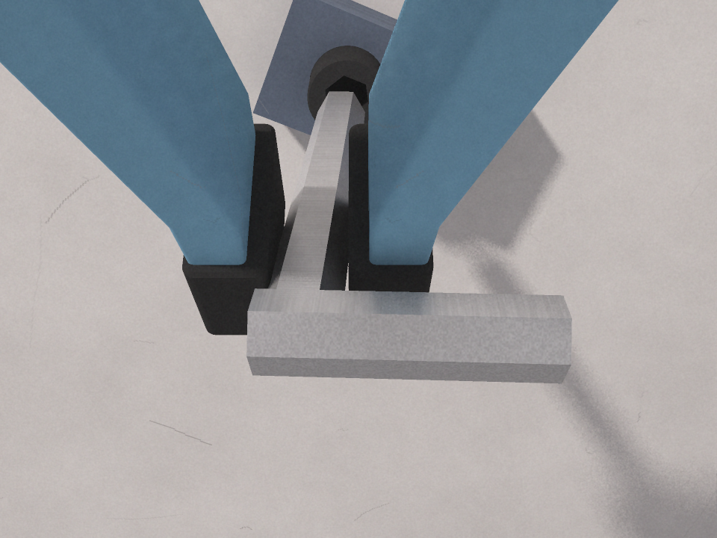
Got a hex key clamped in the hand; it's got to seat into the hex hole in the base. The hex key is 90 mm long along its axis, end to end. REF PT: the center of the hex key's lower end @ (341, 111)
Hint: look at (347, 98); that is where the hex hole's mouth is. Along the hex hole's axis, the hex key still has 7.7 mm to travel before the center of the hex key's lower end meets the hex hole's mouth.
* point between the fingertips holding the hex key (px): (316, 262)
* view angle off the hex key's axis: 17.2°
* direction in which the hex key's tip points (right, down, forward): [0.04, -0.47, 0.88]
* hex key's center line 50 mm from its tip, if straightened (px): (336, 214)
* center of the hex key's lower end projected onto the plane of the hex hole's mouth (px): (342, 99)
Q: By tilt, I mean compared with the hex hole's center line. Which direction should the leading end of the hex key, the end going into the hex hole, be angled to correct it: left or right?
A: left
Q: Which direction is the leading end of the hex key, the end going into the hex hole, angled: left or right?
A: right
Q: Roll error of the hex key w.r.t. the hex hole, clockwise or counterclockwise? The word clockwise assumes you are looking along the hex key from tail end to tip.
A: counterclockwise
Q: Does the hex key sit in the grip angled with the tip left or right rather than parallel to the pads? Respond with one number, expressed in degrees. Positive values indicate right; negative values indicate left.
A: 2.5
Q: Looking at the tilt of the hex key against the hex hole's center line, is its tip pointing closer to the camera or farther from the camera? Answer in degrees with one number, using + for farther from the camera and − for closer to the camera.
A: 0.9
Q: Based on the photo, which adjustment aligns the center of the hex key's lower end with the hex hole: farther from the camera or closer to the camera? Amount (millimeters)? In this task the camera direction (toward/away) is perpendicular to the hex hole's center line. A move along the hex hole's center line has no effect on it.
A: closer, 0.3 mm
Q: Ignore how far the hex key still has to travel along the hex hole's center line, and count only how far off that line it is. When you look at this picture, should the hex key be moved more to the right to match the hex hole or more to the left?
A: right
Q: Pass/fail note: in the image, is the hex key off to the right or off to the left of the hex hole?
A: Off to the left
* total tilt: 2.7°
